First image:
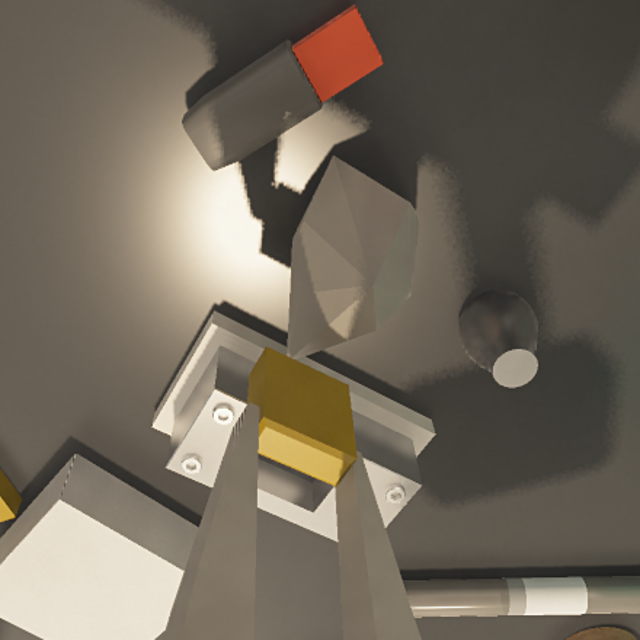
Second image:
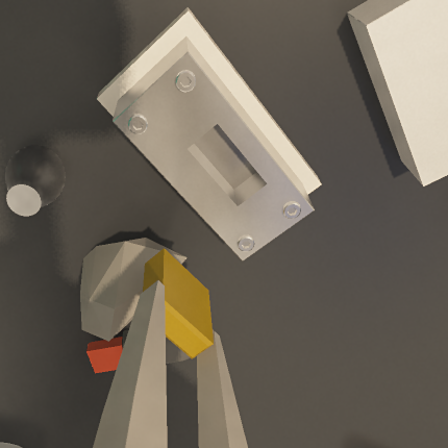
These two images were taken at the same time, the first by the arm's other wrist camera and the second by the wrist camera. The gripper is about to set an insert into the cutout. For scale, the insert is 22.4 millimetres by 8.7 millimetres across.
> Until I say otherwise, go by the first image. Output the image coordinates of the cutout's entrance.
[284, 481]
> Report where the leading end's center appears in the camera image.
[299, 377]
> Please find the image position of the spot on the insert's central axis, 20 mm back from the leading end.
[300, 424]
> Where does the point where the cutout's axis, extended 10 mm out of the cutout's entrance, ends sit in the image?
[284, 505]
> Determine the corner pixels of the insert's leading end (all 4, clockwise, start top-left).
[268, 349], [341, 384], [328, 403], [256, 369]
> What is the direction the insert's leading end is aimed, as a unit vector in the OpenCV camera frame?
[0.00, -0.58, 0.81]
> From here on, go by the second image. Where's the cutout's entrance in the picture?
[227, 166]
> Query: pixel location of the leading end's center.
[177, 275]
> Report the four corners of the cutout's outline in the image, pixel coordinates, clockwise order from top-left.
[187, 149], [217, 123], [267, 184], [237, 206]
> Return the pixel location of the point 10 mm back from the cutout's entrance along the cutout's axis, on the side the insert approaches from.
[230, 179]
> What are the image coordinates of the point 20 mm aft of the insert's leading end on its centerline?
[177, 309]
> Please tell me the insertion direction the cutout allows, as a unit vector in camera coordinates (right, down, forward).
[0.00, -0.58, 0.81]
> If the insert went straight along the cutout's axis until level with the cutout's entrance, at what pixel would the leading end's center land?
[177, 263]
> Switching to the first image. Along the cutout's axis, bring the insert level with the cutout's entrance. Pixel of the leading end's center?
[298, 360]
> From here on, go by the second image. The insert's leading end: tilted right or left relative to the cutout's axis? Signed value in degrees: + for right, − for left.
0
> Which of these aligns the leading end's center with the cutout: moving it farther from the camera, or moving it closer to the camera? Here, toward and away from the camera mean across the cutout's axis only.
closer
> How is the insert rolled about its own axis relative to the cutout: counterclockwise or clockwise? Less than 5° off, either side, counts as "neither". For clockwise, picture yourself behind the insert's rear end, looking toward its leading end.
neither
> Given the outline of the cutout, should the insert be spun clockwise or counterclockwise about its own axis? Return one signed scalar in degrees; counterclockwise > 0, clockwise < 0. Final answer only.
-1
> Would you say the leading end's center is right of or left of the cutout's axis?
left
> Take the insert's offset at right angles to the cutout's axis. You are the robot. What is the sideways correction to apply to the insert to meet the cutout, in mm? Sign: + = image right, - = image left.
+20 mm
